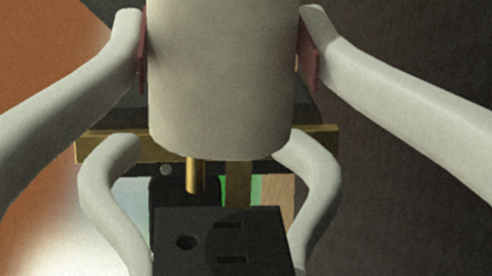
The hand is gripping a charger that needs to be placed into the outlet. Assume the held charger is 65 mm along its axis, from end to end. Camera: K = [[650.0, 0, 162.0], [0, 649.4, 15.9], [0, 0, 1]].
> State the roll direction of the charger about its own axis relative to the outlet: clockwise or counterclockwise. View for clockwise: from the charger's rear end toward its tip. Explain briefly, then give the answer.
Across its tip, its midline runs from (186, 189) to (250, 193)
Matched to the outlet, that would run from (186, 191) to (250, 191)
So it's rolled about 7° clockwise
So: Clockwise
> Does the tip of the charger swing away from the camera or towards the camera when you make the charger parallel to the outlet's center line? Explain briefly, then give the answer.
If it were straight, the charger would be seen about 53° from end-on
It's seen about 54° from end-on
Its rear end leans 54 - 53 = 1° away from the camera, so its tip points towards the camera
So: Away
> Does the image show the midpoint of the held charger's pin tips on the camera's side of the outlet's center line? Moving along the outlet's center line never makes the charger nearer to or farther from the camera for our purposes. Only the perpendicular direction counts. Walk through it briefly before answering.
Tip at (218, 191), outlet at (209, 241)
Gap along the axis ≈ 11.7 mm
Pushed straight in, it lands at (218, 228)
Its miss has a component of 13.1 px away from the camera
Scale that way ≈ 2.64 px/mm
Offset = 13.1 / 2.64 = 5.0 mm
So: No
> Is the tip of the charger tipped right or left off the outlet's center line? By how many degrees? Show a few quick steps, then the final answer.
Tip at (218, 191)
50 mm back along its center line: (221, 8)
If it were straight, that would be at (216, 10)
The difference has a component of 5.6 px right
At about 4.39 px/mm, that's 5.6 / 4.39 = 1.3 mm
Its rear end leans asin(1.3 / 50) = 1° that way, so its tip points left
So: Left, 1°
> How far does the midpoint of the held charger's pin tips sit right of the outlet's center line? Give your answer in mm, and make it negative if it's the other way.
2.2
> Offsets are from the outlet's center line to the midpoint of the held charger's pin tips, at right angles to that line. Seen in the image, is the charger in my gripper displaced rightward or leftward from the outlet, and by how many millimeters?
Rightward, 2.2 mm
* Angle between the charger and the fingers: 91°
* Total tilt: 2°
